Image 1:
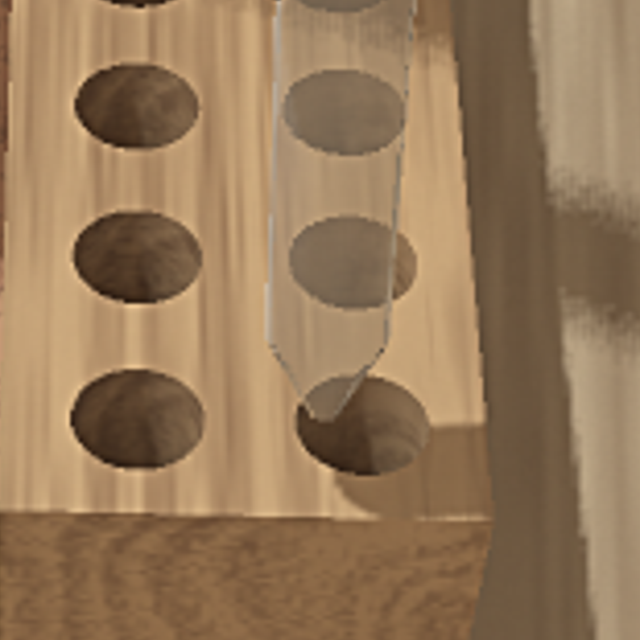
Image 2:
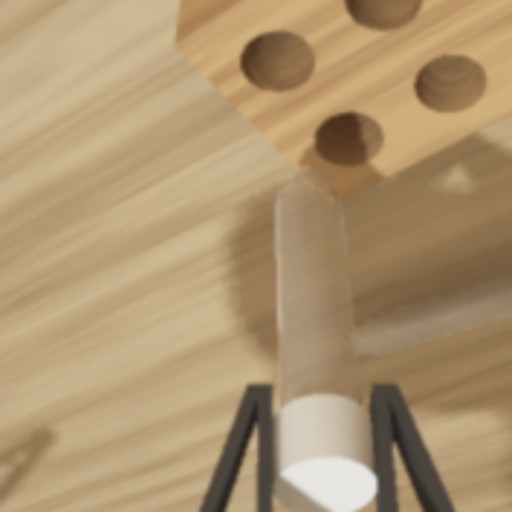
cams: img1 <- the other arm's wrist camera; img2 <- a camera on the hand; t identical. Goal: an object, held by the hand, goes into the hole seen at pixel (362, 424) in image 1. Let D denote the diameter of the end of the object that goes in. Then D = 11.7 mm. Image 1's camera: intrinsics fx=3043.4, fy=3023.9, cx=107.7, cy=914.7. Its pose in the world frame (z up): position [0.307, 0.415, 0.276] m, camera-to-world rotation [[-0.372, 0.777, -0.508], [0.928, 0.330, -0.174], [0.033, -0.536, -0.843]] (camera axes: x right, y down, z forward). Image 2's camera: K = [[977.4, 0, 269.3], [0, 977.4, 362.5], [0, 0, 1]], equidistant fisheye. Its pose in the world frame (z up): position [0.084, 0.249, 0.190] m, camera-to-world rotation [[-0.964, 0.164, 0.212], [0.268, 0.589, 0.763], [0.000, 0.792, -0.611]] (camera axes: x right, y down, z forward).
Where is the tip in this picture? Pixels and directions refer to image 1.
[323, 410]
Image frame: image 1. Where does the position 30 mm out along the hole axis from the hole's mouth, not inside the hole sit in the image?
[395, 209]
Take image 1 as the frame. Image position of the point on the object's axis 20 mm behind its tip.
[331, 256]
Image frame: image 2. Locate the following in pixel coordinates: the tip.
[306, 171]
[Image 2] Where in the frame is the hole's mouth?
[348, 139]
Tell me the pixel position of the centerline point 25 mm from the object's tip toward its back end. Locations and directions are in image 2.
[312, 262]
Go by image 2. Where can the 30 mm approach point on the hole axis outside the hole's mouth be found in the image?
[358, 251]
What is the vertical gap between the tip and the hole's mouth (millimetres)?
9.4
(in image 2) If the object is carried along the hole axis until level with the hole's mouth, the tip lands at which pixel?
[305, 139]
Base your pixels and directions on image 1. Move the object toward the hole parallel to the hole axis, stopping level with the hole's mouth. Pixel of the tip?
[314, 473]
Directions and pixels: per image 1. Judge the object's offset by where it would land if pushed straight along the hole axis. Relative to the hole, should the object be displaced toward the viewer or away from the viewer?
Away from the viewer
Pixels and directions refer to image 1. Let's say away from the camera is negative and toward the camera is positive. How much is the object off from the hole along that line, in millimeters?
+7.3 mm
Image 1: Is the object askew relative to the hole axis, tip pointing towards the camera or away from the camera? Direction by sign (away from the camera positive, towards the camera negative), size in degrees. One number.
-2.5
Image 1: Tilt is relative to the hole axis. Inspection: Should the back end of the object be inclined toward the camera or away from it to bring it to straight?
The back end should be inclined 2.5° toward the camera.
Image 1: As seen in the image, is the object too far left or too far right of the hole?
Too far left
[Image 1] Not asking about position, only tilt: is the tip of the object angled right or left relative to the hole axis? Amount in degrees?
3.4° right
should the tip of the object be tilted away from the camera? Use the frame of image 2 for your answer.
no
